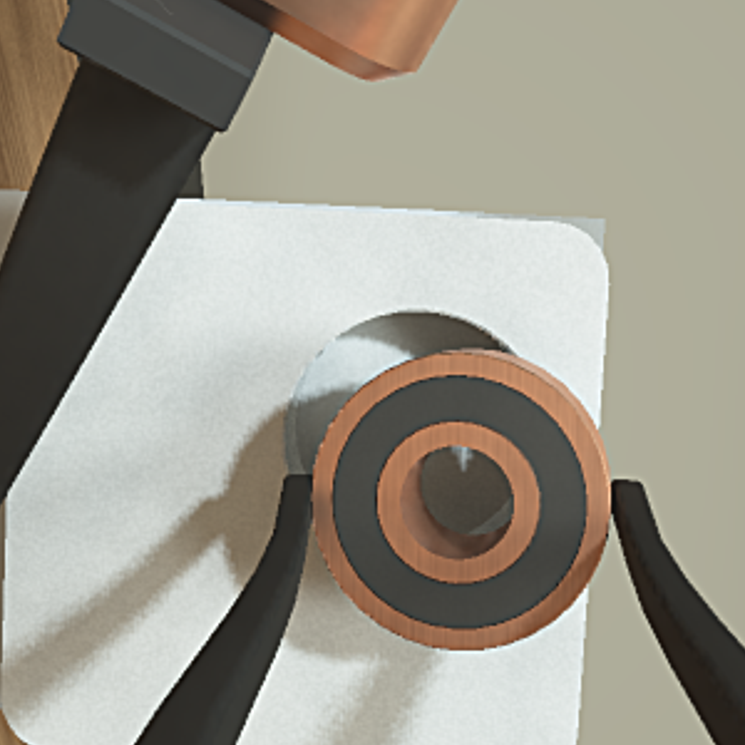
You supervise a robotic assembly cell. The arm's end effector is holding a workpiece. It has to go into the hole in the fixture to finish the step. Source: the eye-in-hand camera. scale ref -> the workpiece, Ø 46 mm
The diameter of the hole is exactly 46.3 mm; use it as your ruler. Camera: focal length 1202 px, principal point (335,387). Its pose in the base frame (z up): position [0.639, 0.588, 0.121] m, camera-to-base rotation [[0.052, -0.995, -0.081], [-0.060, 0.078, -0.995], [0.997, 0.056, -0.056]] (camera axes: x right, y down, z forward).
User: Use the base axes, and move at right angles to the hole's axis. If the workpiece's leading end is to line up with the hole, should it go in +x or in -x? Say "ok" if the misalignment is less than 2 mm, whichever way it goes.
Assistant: +x
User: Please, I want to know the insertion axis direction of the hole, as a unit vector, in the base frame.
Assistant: [0.00, -1.00, 0.00]
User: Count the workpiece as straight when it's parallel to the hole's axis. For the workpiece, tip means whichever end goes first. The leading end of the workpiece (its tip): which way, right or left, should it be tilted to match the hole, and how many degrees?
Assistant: Left, 9°
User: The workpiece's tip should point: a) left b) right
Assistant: a
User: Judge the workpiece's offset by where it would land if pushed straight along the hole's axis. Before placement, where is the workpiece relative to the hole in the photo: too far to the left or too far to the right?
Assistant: It's too far to the right.
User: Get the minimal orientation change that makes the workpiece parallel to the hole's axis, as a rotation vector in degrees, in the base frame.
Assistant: [9, 0, 1]
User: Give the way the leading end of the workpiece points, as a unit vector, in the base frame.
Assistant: [-0.01, -0.99, 0.16]
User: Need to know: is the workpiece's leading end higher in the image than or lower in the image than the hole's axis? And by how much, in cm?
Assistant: lower, 0.60 cm
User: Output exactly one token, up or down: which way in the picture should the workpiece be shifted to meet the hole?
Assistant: up
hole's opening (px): (414,441)
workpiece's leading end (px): (471,484)
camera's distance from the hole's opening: 21.4 cm
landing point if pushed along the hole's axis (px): (469,475)
